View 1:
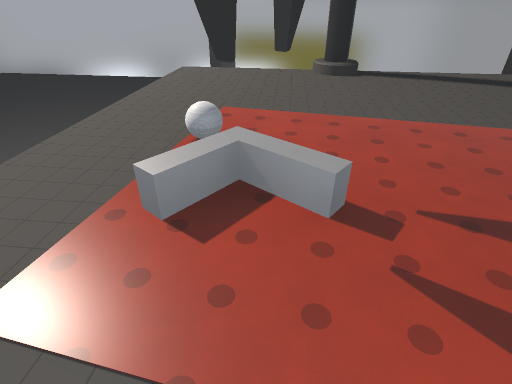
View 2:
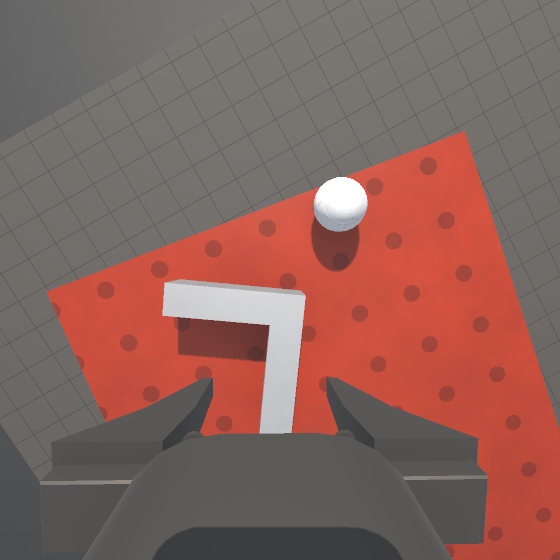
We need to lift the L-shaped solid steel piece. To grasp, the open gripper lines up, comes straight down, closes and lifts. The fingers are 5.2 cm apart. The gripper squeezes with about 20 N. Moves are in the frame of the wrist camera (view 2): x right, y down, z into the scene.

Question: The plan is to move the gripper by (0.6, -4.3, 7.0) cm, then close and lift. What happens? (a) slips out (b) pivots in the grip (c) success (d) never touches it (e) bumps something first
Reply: e

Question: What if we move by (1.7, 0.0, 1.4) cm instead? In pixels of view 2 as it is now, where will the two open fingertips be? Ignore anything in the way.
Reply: (253, 376) and (355, 376)

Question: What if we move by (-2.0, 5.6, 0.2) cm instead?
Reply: (171, 505) and (284, 504)

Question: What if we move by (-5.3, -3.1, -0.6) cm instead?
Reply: (87, 319) and (208, 320)

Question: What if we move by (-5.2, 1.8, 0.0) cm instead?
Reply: (98, 425) and (213, 424)

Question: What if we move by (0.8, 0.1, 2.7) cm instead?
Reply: (239, 370) and (333, 370)

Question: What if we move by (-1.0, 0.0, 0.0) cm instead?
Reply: (191, 386) and (304, 386)

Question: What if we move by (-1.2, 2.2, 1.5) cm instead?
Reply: (196, 419) and (299, 419)

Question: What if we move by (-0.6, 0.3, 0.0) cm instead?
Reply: (199, 393) and (313, 392)
